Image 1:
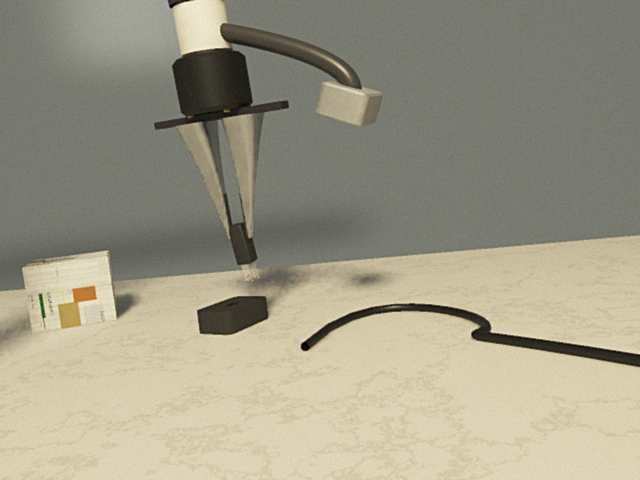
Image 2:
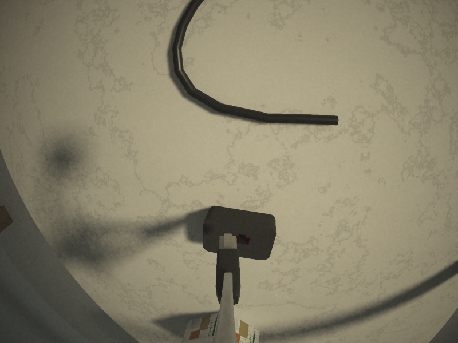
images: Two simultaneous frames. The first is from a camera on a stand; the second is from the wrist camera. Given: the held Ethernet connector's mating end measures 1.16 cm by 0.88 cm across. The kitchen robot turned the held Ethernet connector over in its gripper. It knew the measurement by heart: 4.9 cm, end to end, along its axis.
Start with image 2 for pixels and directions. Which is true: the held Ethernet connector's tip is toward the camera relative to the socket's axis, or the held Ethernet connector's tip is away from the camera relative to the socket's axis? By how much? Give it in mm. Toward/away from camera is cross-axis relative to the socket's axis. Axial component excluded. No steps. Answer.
Toward, 17.0 mm
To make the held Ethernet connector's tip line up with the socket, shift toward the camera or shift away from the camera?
Away
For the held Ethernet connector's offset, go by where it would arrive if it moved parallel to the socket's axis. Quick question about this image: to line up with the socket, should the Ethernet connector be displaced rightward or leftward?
It should be displaced rightward.
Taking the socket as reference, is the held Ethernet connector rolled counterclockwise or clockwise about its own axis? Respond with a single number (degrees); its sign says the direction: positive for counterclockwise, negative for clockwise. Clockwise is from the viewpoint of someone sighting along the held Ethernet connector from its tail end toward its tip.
5.4
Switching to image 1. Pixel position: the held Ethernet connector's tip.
(252, 278)
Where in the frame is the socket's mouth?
(232, 304)
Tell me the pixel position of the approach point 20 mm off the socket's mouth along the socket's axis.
(229, 281)
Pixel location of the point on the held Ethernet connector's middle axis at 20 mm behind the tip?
(246, 256)
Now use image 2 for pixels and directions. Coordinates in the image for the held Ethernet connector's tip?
(228, 238)
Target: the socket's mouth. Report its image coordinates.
(241, 240)
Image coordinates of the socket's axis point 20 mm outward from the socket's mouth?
(238, 257)
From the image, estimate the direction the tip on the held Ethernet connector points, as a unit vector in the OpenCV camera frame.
[-0.03, -0.47, 0.88]
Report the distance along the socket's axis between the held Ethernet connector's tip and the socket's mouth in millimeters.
20.0 mm
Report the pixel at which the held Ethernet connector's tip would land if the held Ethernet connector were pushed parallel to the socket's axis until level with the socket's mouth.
(231, 221)
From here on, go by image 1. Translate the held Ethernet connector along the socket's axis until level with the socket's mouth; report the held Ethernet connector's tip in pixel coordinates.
(254, 301)
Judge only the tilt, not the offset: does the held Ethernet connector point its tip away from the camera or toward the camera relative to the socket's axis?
Away
